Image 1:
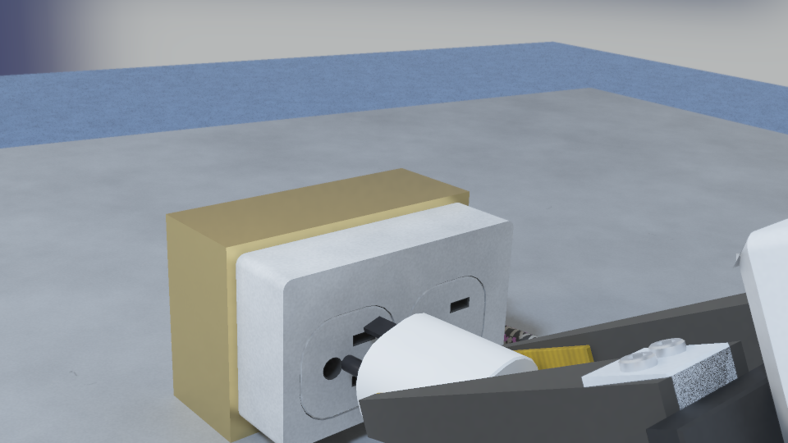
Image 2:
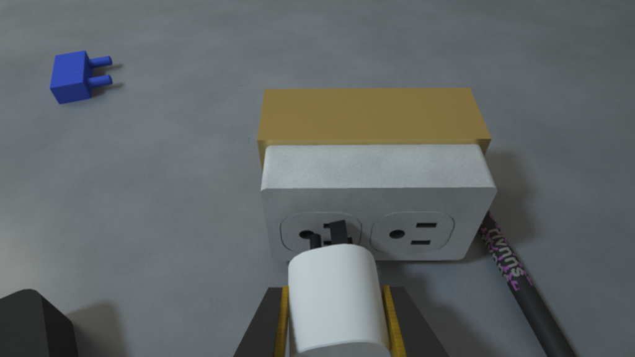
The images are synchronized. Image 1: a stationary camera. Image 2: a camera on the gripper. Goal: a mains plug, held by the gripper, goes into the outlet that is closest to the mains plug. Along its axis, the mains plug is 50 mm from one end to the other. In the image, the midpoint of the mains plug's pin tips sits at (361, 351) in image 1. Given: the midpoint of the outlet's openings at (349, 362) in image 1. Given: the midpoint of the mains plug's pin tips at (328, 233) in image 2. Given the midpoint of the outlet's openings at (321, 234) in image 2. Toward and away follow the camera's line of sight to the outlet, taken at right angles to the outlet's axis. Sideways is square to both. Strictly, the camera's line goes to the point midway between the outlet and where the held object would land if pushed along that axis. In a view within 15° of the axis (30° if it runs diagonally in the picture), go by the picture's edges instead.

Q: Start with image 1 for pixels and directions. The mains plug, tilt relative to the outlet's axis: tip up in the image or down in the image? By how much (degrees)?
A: 3.0° down
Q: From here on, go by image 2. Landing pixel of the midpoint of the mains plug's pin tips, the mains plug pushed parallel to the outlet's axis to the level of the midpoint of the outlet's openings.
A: (328, 230)
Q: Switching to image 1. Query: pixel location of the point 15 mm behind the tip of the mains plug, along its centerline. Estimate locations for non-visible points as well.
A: (399, 369)
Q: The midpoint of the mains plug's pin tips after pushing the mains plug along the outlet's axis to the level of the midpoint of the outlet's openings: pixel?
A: (358, 349)
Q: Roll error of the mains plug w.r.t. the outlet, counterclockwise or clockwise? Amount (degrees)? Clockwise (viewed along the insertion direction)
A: 15.2° counterclockwise
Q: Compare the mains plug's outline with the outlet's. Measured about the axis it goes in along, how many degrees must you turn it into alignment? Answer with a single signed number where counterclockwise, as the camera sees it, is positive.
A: -15.2 degrees
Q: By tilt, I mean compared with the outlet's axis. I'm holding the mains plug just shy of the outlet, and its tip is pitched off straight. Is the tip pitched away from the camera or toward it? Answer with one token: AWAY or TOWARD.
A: TOWARD
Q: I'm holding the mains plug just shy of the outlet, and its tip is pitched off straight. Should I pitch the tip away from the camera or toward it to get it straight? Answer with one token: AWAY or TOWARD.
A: AWAY
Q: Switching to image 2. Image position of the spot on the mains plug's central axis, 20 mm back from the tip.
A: (333, 276)
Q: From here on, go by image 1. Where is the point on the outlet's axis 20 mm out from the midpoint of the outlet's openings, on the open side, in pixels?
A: (396, 391)
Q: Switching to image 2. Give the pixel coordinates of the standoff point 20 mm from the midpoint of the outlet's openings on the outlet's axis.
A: (321, 278)
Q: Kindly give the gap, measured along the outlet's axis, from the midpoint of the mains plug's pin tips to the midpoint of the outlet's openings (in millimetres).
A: 1.3
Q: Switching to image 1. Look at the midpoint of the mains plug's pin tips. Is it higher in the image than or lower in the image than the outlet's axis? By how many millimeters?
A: 4.5 mm higher
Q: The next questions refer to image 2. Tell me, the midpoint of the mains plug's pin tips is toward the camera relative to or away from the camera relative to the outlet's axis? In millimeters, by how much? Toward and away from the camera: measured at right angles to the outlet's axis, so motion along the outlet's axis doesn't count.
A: 3.1 mm toward
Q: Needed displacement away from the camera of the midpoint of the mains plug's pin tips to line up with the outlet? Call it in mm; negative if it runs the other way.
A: 3.1
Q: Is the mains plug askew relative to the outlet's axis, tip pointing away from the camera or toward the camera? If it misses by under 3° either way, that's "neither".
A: neither
